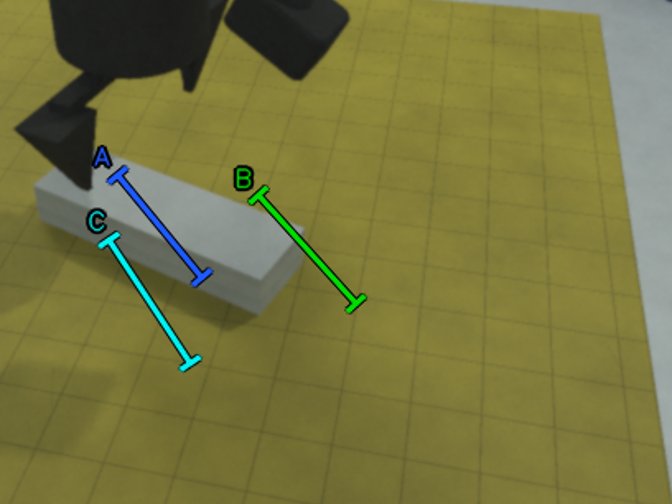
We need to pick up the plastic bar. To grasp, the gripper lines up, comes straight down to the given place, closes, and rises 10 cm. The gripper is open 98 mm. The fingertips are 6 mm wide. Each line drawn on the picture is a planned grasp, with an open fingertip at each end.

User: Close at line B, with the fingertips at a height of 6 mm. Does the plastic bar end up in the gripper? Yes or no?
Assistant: No
